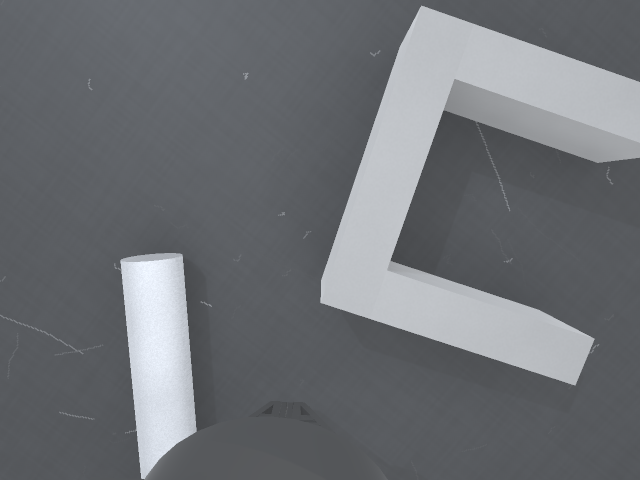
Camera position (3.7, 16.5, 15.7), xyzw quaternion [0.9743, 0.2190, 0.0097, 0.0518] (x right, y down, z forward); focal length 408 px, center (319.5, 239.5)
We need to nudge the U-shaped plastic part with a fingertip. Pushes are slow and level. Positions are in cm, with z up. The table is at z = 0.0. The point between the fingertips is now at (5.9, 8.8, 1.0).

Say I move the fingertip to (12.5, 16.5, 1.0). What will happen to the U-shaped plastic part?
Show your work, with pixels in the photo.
The push goes from (287, 407) to (538, 301).
In the photo, it goes mostly right.
The center of mass is at (456, 195). Projected to the push's height, it's at (450, 195).
The push's line passes below the center of mass.
Pushing right, below the center of mass, turns it counterclockwise.
Answer: It slides, and turns counterclockwise by about 20° (seen from above).
